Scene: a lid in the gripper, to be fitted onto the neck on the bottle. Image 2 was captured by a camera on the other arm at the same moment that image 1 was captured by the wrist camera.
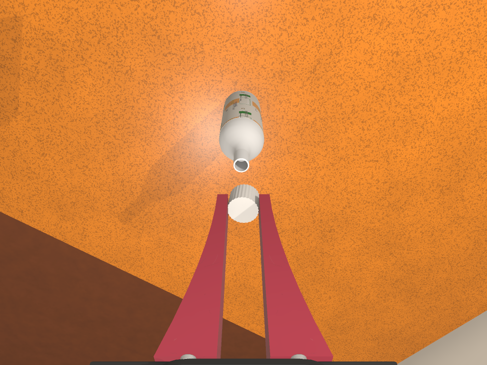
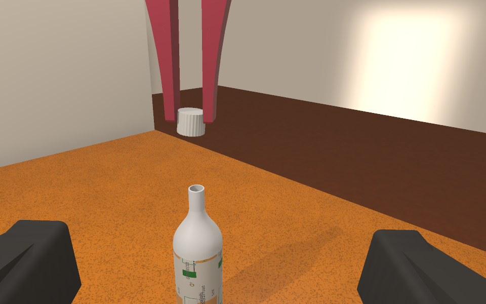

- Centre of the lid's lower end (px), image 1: x=244, y=196
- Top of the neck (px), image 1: x=241, y=165
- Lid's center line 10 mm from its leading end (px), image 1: x=243, y=206
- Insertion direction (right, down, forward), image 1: [0.00, -0.51, 0.86]
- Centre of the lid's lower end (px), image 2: x=190, y=132
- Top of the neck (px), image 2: x=196, y=188
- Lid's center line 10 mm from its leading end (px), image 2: x=191, y=117
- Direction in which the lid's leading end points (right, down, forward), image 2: [-0.11, 0.92, 0.37]
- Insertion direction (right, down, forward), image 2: [-0.03, 0.93, 0.37]
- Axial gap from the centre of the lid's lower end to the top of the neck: 42 mm
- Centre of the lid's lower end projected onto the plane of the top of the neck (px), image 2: x=192, y=188
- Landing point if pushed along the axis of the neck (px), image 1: x=244, y=165
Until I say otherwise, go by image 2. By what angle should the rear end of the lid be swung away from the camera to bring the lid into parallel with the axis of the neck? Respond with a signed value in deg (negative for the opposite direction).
1
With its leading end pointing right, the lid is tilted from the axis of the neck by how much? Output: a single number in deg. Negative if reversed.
-5
